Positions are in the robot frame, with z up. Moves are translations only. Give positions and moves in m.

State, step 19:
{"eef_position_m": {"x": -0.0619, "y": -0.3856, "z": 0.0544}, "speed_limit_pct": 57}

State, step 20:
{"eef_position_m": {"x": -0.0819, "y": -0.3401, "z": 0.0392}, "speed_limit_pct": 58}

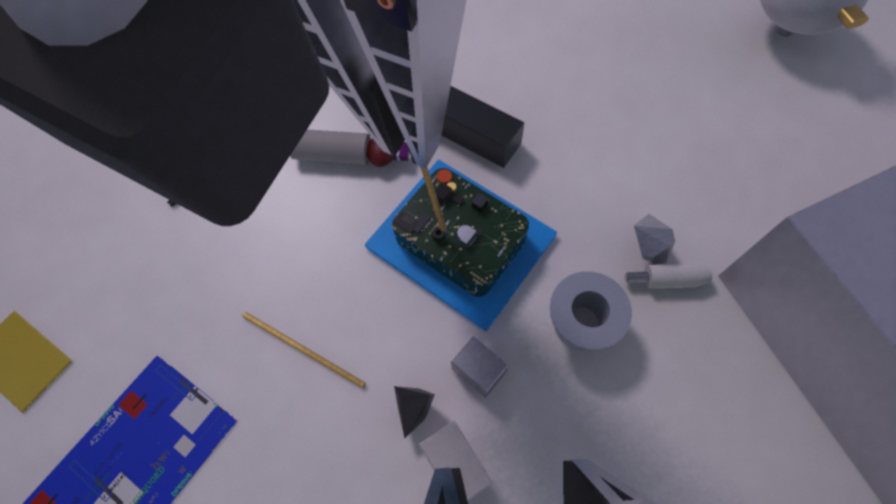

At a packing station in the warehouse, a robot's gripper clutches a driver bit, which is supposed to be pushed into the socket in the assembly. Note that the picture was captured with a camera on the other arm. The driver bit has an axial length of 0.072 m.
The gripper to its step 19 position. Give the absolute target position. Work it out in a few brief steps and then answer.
Now at {"x": -0.0819, "y": -0.3401, "z": 0.0392}
Move by {"x": 0.0200, "y": -0.0455, "z": 0.0152}
x: -0.0819 + 0.0200 = -0.0619
y: -0.3401 - 0.0455 = -0.3856
z: 0.0392 + 0.0152 = 0.0544
Final answer: {"x": -0.0619, "y": -0.3856, "z": 0.0544}
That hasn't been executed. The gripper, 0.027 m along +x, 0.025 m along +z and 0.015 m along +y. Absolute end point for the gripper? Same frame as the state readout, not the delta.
{"x": -0.0549, "y": -0.3251, "z": 0.0642}
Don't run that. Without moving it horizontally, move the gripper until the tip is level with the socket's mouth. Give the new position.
{"x": -0.0819, "y": -0.3401, "z": 0.0363}
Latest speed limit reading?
58%
